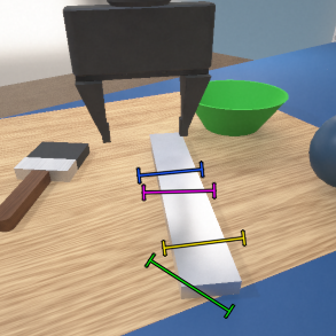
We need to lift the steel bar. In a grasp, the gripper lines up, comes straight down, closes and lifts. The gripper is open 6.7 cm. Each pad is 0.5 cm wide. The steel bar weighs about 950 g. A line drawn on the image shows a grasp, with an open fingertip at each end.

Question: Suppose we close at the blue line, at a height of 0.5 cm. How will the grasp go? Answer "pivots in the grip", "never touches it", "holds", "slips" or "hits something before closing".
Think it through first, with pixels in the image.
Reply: Open fingertips: (138, 175) and (201, 169)
Way in: clear.
The fingers overlap it by 0.8 cm from their tips.
Width at the pads: 3.9 cm
Once gripped, the pads press on it head-on.
Weight: about 950 g
Center of mass: (180, 190), 3.9 cm horizontally from the middle of where it's gripped
That's more twist than the pads can resist.
Answer: pivots in the grip
